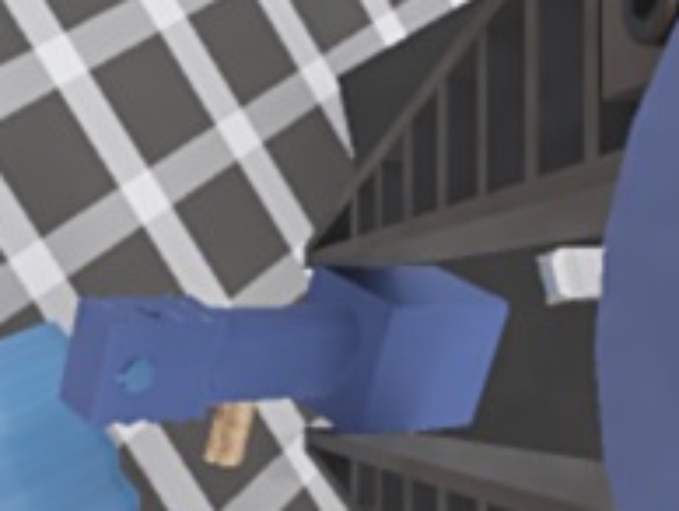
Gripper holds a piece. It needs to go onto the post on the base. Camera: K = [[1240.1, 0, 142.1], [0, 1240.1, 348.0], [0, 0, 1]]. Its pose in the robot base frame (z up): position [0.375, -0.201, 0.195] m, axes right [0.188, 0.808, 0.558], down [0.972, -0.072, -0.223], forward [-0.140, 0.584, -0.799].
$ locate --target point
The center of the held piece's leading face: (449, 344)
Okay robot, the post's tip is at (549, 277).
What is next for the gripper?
Swing the piece's rear end 2 degrees down in the image, pivoting on its leading end. Turn it 36 degrees counterclockwise, as seen from its rear end. Shift the piece 9 mm up in the image and 2 mm away from the camera. Then guide it straight on.
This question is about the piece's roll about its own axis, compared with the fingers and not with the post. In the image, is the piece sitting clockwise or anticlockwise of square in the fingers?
clockwise
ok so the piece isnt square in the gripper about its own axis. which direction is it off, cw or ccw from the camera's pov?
cw
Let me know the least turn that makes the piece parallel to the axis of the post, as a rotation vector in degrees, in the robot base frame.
[0, 0, 2]
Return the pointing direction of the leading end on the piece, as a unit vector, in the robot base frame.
[0.04, 1.00, 0.00]
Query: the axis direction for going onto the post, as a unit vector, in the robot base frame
[0.00, 1.00, 0.00]
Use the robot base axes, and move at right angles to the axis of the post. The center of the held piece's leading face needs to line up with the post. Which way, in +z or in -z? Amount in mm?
-z, 1 mm
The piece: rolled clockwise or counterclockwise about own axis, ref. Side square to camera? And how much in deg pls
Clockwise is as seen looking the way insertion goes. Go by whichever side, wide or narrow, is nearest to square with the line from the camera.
Clockwise, 26 degrees
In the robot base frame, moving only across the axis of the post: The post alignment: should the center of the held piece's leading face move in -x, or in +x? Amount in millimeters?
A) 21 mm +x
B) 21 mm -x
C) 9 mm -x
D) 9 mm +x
C
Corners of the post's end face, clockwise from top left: (539, 262), (551, 258), (560, 292), (547, 296)
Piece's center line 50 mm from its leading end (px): (165, 358)
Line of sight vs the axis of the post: 36 degrees
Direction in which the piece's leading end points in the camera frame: [0.82, -0.04, 0.58]
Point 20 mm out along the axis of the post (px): (465, 283)
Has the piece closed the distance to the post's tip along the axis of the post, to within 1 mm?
No
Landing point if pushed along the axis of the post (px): (566, 332)
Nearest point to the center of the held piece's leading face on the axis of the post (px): (432, 285)
